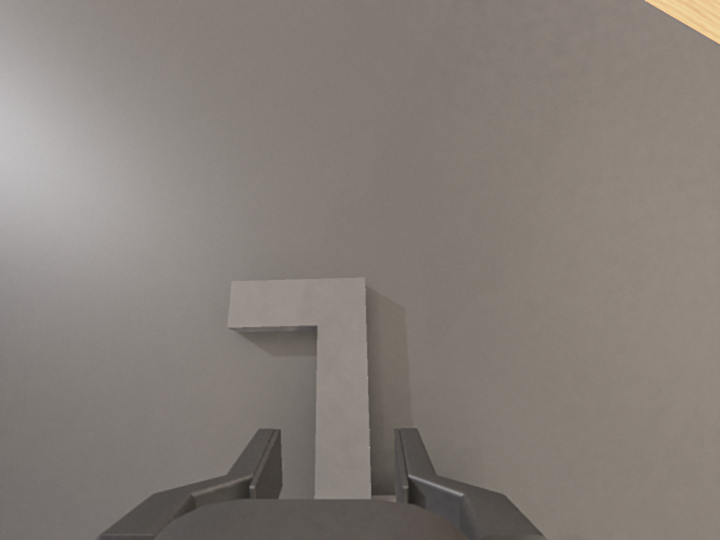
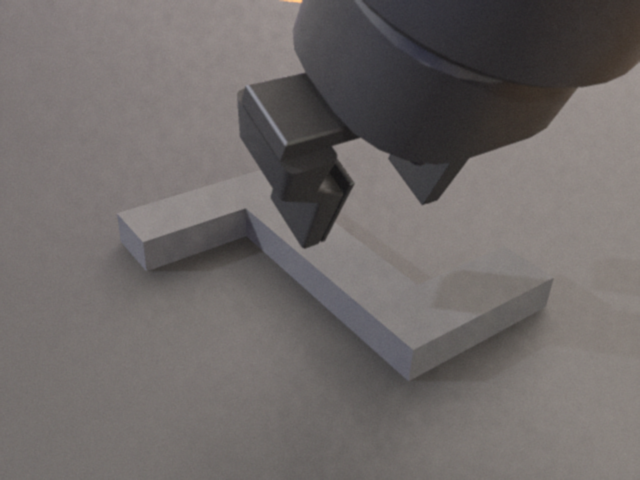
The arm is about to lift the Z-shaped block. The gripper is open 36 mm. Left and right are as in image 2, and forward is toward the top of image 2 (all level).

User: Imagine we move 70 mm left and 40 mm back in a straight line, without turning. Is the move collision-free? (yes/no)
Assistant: yes
